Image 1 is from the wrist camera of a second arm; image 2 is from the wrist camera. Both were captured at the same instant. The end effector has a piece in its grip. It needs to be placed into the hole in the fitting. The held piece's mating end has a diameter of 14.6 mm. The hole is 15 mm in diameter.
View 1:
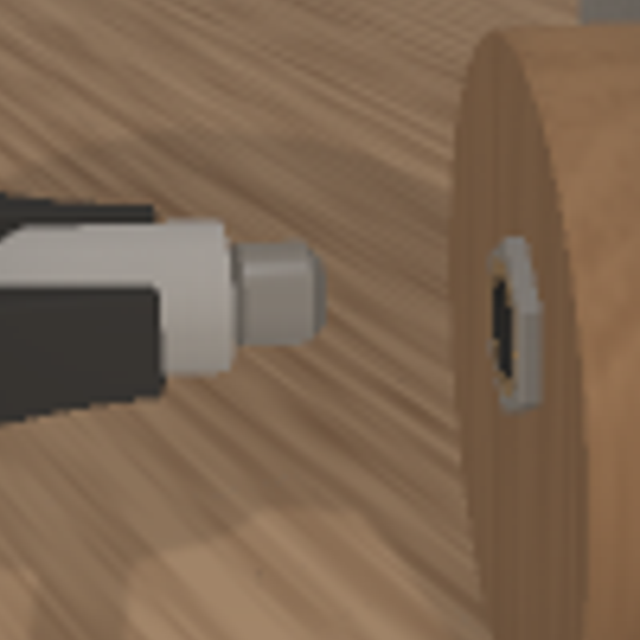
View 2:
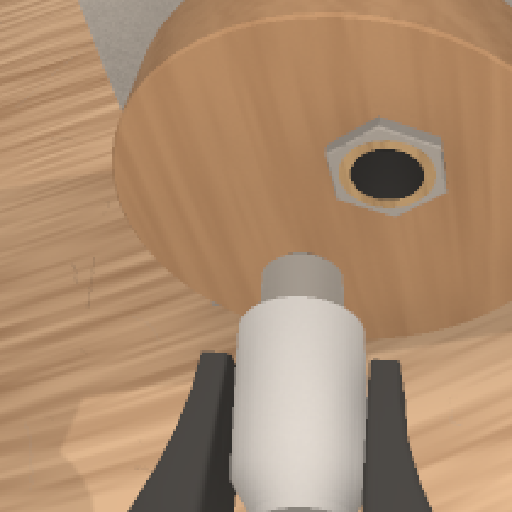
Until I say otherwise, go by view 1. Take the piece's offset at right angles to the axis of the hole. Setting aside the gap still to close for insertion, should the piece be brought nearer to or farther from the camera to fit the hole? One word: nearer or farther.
nearer

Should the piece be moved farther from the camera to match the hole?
No

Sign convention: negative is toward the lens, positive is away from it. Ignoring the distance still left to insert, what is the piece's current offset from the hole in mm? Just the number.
13.3

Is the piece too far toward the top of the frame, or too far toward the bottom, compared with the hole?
Too far toward the top

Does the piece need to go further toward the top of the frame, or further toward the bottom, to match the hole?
Further toward the bottom

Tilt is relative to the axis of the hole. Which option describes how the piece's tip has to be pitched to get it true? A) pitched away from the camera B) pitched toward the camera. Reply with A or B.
B

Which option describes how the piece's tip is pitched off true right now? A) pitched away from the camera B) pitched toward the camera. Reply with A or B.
A
